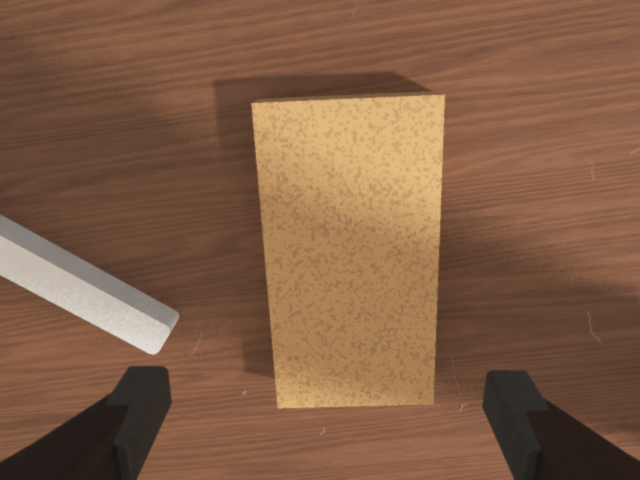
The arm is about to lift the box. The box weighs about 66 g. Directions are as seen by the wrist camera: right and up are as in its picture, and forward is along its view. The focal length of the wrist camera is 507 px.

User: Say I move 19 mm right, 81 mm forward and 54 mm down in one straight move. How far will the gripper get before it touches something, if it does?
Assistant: All the way

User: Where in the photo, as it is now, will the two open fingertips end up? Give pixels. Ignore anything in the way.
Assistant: (269, 455) and (468, 458)

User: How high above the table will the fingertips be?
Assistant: 54 mm

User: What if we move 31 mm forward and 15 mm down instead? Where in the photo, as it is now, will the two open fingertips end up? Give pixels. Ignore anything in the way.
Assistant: (197, 404) and (453, 407)

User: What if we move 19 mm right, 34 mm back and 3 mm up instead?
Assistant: (214, 420) and (631, 426)

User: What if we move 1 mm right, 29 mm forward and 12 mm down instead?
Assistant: (200, 397) and (458, 401)

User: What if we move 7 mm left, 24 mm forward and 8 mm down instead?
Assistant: (170, 388) and (437, 392)
